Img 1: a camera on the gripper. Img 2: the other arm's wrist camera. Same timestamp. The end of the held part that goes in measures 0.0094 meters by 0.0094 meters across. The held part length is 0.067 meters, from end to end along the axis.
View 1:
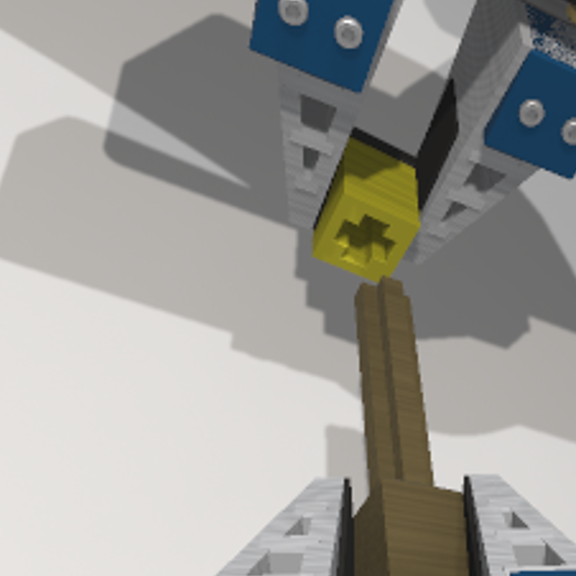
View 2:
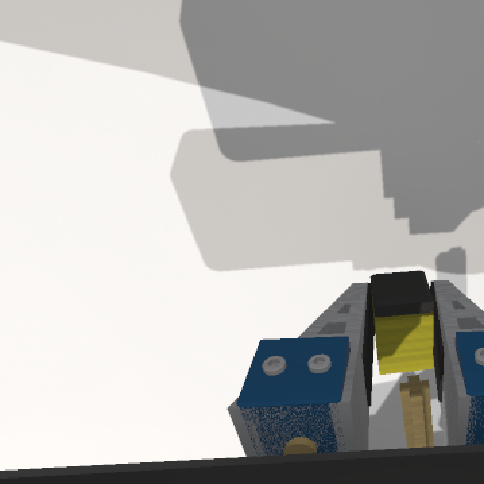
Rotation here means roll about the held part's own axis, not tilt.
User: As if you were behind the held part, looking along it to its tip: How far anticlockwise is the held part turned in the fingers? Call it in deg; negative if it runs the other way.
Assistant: -25
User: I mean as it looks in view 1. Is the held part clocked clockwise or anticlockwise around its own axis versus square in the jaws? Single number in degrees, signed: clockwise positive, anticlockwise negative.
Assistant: 25
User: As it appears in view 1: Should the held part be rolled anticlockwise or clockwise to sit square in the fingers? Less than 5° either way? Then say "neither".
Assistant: anticlockwise
